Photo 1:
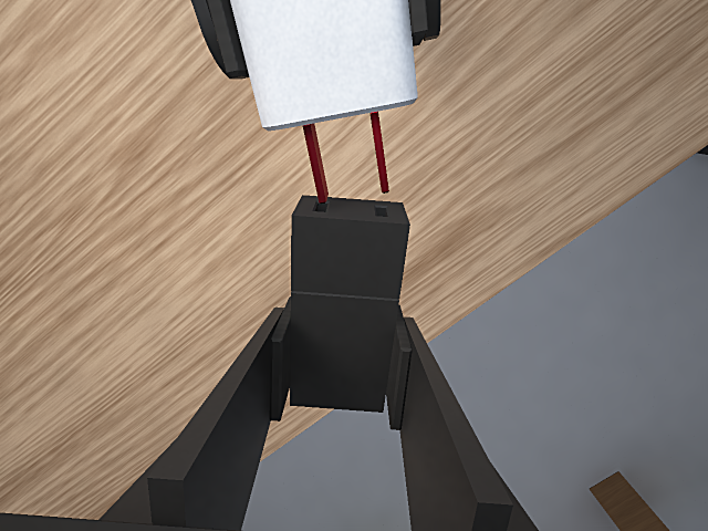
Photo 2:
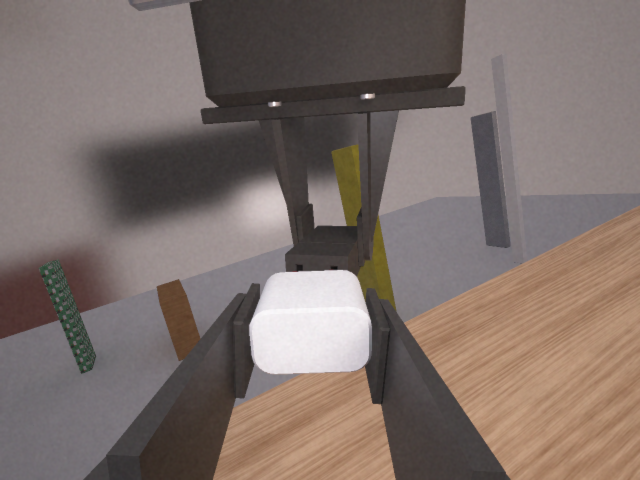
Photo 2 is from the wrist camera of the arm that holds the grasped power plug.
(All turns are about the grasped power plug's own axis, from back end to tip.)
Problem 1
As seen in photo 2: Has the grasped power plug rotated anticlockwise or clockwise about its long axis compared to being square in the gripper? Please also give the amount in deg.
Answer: anticlockwise, 5 deg
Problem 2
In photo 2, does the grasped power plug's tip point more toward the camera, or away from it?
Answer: away
